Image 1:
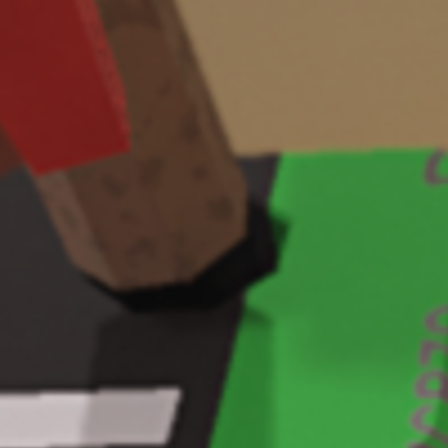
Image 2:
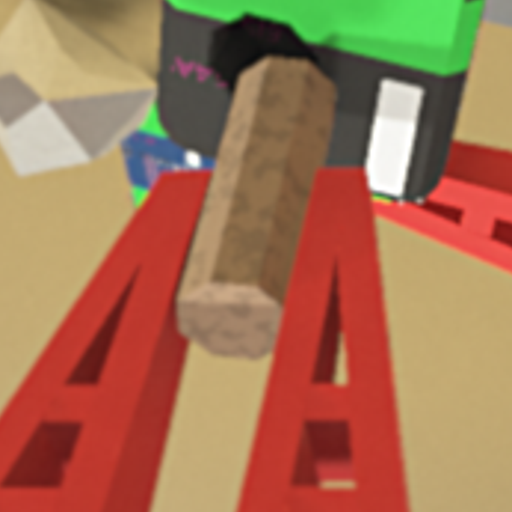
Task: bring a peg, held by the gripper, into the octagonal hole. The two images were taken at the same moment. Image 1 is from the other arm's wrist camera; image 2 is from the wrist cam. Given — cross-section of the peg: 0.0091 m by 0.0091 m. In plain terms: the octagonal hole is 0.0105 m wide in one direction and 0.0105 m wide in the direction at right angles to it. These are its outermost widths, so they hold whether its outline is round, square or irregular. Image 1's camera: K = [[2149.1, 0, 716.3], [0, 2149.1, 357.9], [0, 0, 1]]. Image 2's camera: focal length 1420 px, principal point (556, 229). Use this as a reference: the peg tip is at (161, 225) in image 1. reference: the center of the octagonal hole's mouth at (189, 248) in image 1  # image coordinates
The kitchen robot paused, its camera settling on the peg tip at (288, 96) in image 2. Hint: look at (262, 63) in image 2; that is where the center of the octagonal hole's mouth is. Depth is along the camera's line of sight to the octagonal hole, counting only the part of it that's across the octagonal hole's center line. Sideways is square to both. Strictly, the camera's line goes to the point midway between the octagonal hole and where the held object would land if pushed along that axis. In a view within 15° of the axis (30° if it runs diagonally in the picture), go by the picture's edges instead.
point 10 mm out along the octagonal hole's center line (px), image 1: (151, 98)
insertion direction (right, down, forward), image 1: [0.04, 0.76, 0.65]
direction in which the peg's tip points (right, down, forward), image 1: [0.12, 0.69, 0.72]
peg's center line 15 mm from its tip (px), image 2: (262, 202)
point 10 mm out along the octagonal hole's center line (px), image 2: (235, 120)
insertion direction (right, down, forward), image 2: [0.09, -0.62, 0.78]
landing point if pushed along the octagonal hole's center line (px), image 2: (298, 72)
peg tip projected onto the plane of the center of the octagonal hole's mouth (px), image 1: (178, 289)
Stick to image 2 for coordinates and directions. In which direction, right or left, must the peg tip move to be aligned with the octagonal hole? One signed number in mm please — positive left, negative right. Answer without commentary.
4
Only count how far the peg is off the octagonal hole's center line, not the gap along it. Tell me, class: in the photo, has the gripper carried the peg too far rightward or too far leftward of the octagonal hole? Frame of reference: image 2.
It has carried it too far rightward.
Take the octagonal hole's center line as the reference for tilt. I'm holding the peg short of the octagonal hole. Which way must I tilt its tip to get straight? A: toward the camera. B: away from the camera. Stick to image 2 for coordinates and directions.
B
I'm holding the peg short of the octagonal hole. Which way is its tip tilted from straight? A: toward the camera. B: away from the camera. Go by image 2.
A
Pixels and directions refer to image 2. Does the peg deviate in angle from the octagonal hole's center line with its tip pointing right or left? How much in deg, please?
7° left
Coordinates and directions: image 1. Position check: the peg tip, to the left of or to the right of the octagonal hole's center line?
left
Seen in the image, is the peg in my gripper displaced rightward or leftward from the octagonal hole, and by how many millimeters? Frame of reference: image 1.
Leftward, 1 mm
